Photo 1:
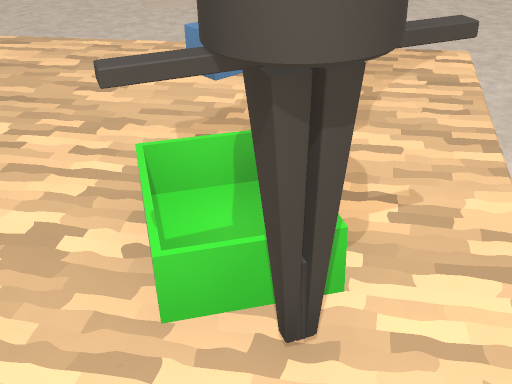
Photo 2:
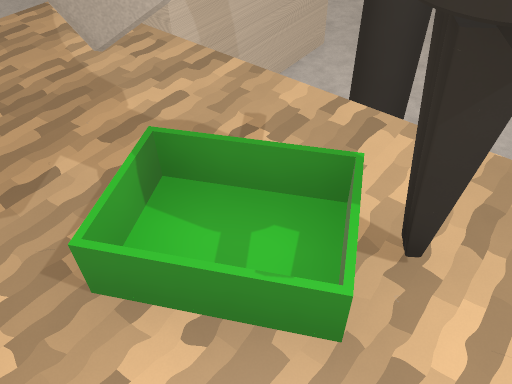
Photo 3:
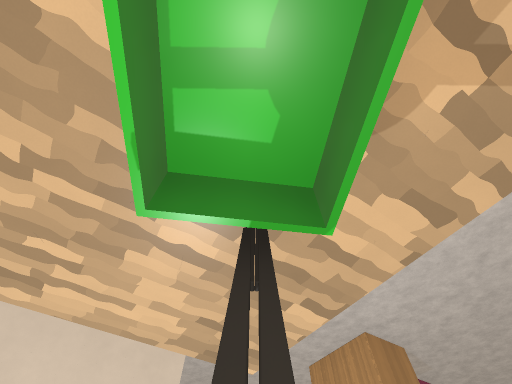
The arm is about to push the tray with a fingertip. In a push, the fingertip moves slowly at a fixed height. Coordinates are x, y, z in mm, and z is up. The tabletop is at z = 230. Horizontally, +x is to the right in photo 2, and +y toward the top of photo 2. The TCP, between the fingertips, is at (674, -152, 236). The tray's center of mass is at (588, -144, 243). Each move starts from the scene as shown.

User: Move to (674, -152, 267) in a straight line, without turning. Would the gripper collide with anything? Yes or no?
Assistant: No

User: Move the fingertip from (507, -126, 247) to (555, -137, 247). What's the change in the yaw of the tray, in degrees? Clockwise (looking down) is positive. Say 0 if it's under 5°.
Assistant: 0

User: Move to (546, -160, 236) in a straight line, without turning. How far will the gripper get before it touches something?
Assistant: About 22 mm

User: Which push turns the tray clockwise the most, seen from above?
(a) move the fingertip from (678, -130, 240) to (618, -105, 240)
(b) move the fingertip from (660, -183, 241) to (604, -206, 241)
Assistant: (b)

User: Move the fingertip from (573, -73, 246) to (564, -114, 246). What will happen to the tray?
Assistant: It slides, and turns counterclockwise by about 15° (seen from above).

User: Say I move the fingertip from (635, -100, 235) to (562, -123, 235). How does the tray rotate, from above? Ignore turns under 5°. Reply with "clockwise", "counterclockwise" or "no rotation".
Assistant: counterclockwise

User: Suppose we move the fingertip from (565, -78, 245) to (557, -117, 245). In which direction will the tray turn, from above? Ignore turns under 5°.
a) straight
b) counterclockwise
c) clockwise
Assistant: b

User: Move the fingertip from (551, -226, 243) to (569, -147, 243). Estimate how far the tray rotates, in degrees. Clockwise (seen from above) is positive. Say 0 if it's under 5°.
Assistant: 18

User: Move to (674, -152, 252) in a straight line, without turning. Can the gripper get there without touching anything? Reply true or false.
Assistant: true

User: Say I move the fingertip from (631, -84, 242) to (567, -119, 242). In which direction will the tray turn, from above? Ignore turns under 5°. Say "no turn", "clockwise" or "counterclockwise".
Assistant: counterclockwise
